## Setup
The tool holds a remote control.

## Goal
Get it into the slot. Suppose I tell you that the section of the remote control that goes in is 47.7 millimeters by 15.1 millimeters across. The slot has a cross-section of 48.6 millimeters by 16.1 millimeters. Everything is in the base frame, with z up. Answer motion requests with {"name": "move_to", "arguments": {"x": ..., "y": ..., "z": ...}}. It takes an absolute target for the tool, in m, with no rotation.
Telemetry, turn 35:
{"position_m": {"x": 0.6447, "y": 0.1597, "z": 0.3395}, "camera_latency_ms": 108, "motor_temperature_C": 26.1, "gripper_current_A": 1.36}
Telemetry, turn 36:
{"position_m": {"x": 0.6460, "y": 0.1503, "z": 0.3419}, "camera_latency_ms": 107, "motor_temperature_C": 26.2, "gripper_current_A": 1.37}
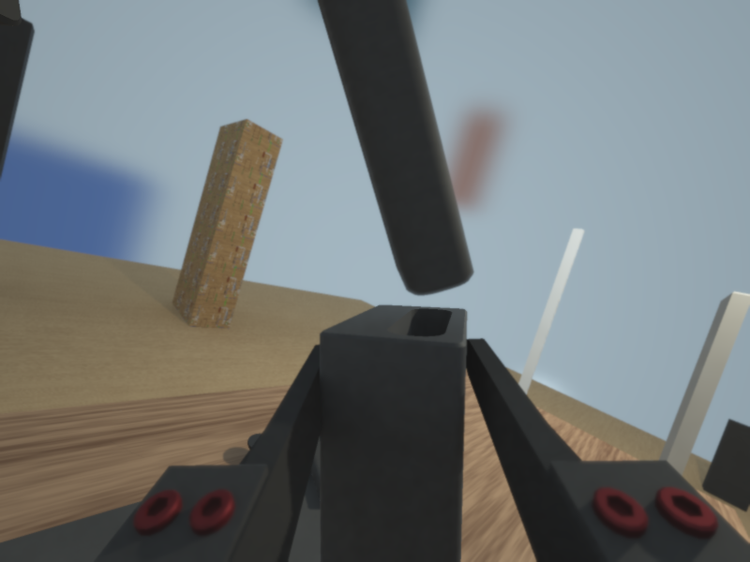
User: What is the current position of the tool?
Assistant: {"x": 0.6460, "y": 0.1503, "z": 0.3419}
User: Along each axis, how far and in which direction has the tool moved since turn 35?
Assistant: {"x": 0.0013, "y": -0.0094, "z": 0.0024}
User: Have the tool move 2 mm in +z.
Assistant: {"name": "move_to", "arguments": {"x": 0.6460, "y": 0.1503, "z": 0.3439}}
